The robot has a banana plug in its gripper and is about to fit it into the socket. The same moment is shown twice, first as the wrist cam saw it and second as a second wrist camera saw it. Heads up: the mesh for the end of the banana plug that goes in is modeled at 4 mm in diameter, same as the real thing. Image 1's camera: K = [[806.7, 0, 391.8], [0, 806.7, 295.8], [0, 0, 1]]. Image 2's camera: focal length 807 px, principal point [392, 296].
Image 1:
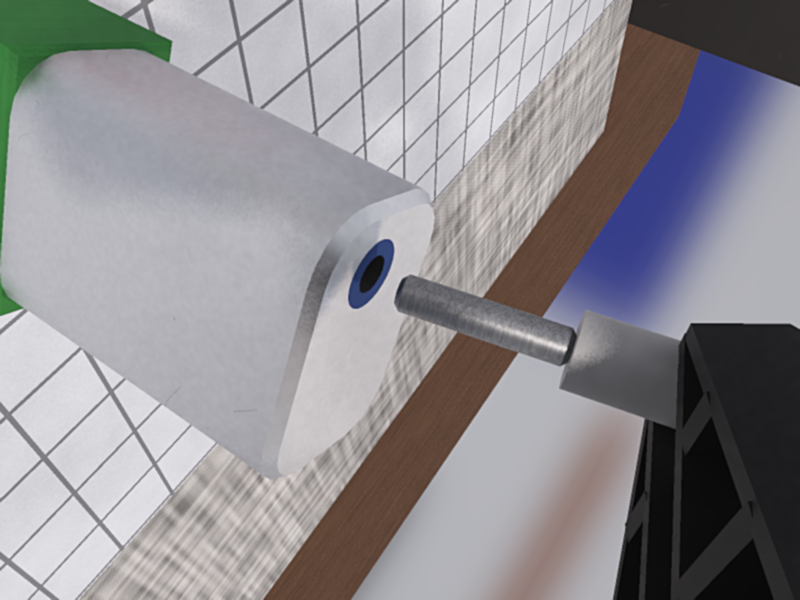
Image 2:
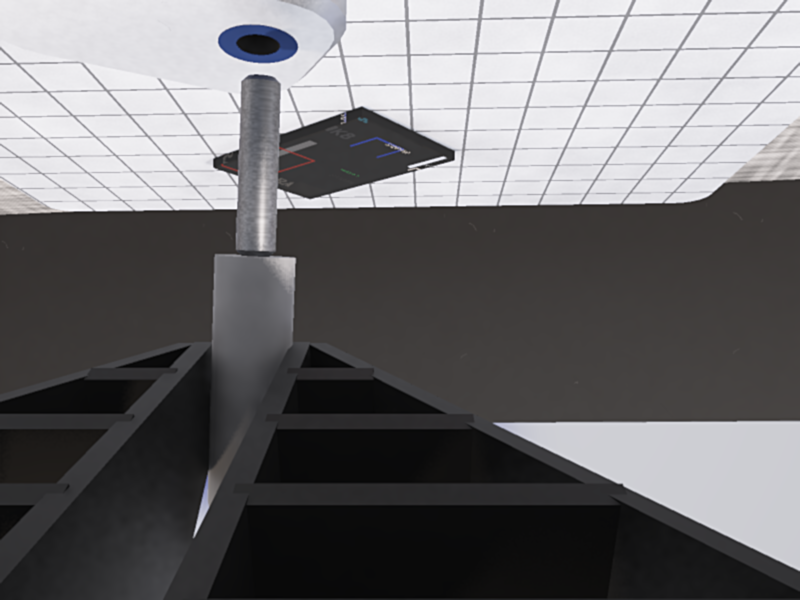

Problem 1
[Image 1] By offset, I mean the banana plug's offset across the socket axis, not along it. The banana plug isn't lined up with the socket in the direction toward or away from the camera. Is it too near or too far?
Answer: Too near

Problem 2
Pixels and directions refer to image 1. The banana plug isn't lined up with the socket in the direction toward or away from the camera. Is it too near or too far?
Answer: Too near

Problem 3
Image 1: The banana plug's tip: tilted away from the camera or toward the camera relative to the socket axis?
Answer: toward

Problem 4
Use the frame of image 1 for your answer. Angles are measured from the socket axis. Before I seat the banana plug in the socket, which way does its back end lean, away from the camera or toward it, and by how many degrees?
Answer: Away from the camera, by 10.2 degrees.

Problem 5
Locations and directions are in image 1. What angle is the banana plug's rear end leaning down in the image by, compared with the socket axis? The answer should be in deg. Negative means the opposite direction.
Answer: -10.3

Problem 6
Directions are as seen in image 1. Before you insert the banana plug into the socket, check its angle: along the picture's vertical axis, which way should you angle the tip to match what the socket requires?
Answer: Up

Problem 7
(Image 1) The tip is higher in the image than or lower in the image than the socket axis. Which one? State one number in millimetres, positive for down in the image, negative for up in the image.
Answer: 0.2

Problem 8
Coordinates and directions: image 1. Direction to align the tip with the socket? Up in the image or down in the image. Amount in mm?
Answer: up, 0.2 mm

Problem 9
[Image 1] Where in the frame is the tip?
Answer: [399, 291]

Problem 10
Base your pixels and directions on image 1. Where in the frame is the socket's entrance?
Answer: [371, 274]

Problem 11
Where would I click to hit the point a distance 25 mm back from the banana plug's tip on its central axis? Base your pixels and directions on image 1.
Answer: [643, 373]

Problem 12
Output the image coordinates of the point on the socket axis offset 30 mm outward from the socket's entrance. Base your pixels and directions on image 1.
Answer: [640, 422]

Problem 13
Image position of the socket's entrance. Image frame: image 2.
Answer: [258, 44]

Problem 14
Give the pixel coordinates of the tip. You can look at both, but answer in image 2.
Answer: [261, 77]

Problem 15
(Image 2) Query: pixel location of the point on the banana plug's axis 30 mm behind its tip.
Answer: [251, 372]

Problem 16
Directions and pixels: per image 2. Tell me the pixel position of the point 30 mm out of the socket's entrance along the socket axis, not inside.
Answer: [249, 336]

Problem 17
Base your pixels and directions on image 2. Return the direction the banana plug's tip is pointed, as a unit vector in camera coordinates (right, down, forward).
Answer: [0.04, -1.00, -0.07]

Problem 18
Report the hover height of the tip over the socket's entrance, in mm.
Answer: 3.8 mm

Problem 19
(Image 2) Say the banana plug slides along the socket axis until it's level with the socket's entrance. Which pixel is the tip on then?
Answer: [262, 42]

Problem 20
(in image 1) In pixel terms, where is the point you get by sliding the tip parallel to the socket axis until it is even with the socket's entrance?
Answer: [368, 274]
